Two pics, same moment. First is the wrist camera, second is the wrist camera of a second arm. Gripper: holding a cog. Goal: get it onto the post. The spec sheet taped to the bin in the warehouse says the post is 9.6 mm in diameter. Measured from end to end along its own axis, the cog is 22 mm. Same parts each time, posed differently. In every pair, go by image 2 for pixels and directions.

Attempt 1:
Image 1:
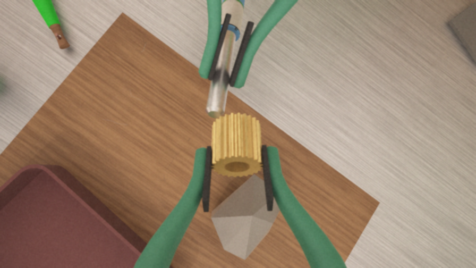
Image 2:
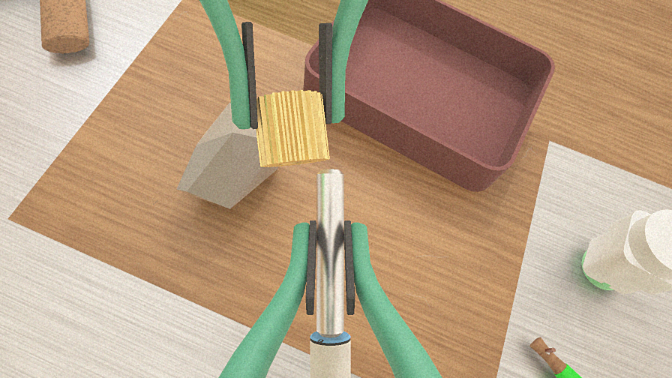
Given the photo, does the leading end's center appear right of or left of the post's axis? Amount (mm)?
12 mm left
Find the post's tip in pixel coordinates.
(330, 170)
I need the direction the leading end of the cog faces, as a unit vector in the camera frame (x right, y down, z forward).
[0.12, 0.99, 0.02]

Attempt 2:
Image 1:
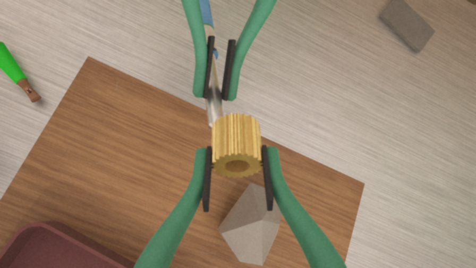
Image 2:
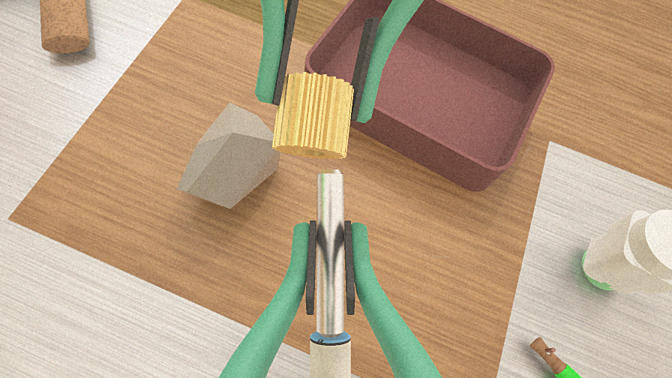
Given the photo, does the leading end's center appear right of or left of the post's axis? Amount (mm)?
7 mm left
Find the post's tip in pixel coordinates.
(330, 170)
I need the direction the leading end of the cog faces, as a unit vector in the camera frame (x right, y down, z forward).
[-0.12, 0.99, -0.05]

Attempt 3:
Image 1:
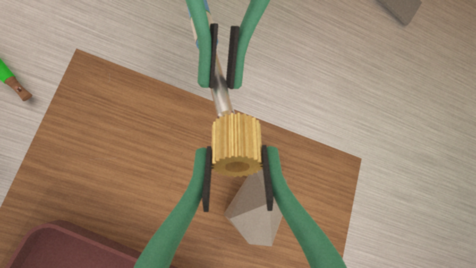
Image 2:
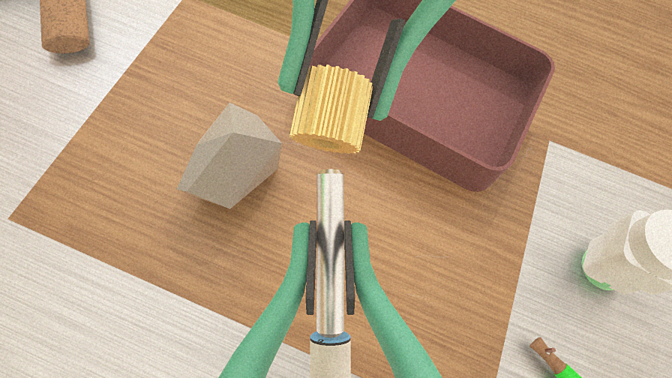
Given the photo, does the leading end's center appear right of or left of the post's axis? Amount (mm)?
2 mm left
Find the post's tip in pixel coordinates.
(330, 170)
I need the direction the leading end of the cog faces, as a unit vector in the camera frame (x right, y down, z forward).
[-0.20, 0.98, -0.09]

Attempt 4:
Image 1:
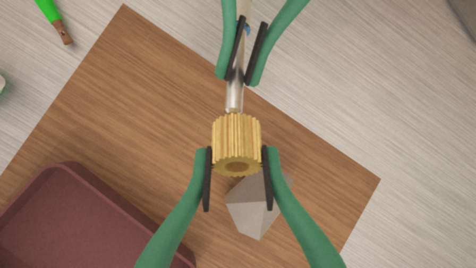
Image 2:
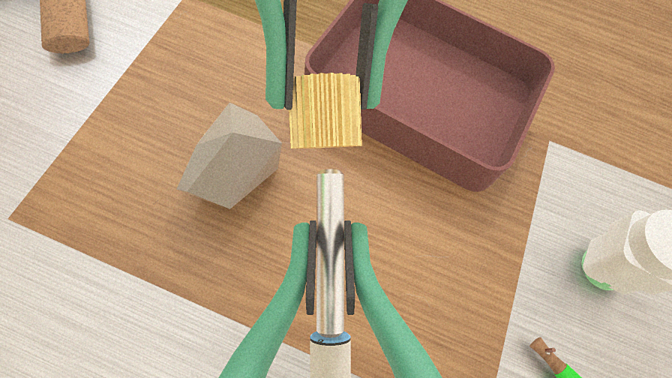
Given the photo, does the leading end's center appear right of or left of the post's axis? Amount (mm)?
1 mm left
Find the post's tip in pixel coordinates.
(330, 170)
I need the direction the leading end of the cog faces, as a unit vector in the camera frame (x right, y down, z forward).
[0.04, 0.99, 0.09]

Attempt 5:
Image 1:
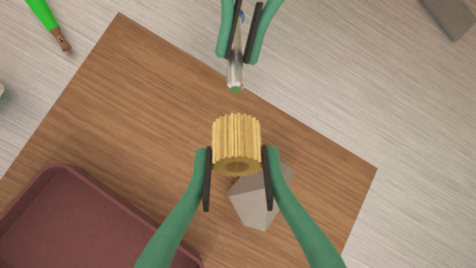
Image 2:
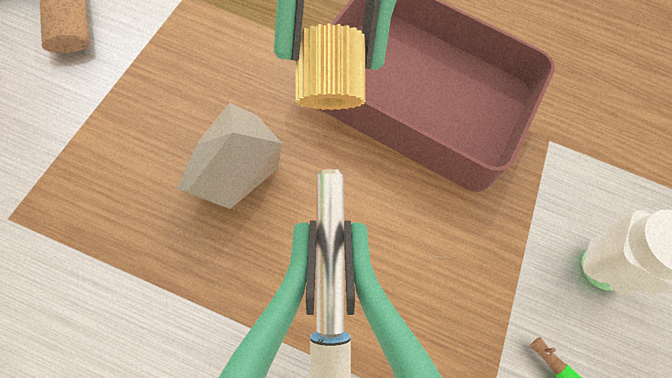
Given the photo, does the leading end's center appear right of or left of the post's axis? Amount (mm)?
0 mm
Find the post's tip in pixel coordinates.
(330, 170)
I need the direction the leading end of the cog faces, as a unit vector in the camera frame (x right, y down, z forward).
[0.00, 1.00, -0.02]
